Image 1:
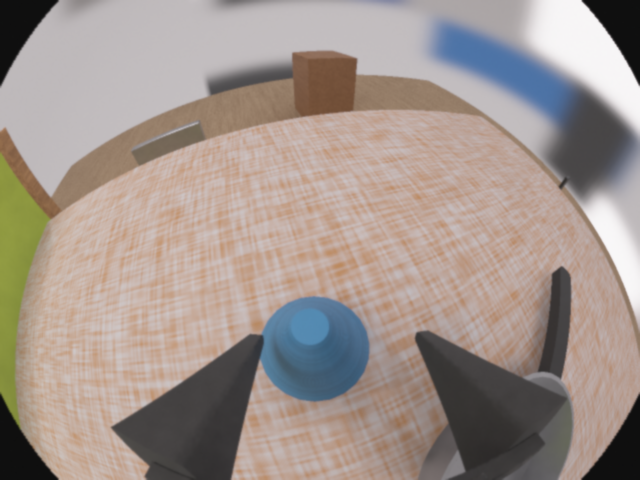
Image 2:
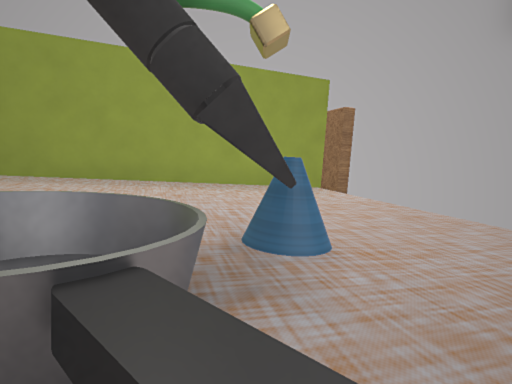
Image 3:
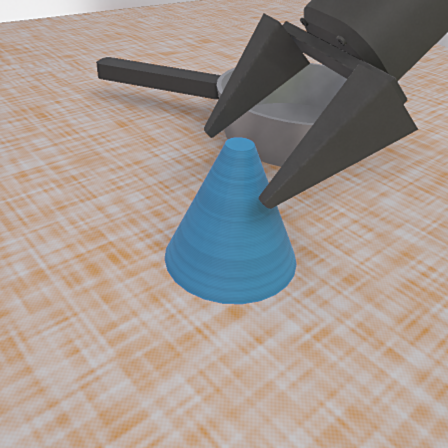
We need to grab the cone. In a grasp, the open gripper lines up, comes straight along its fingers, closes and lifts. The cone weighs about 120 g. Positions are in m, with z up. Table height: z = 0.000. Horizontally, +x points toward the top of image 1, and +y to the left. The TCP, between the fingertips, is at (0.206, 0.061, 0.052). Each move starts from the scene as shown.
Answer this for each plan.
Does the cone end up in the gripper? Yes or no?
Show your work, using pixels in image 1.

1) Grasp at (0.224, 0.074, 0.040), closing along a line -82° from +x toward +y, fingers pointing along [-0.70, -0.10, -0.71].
Open fingertips: (248, 315) and (378, 298)
Their height above the table: 0.040 m
Way in: clear.
The fingers overlap it by 0.005 m from their tips.
They meet a corner or a slope.
That's too steep for friction to hold.
Answer: No

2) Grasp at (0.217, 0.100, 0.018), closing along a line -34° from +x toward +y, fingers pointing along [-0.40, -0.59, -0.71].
Open fingertips: (237, 372) and (305, 286)
Their height above the table: 0.018 m
Way in: clear.
The fingers overlap it by 0.005 m from their tips.
They only catch its edge, so the first finger pushes it aside.
Answer: No
